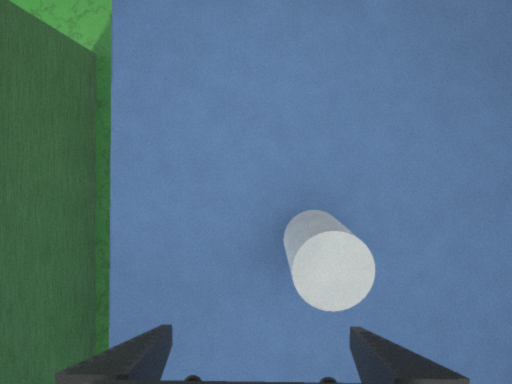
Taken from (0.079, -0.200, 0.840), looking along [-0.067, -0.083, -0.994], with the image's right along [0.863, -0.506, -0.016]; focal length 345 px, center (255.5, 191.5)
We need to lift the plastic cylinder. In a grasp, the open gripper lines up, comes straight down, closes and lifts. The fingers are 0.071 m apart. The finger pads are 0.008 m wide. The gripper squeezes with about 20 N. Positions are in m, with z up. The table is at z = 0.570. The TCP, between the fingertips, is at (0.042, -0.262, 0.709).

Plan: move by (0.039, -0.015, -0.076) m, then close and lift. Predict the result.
It's held firmly, and lifts cleanly.

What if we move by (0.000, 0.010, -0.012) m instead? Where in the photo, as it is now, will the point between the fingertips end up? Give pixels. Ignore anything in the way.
(249, 301)

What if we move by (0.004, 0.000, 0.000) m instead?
(269, 330)

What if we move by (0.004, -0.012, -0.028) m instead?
(280, 321)
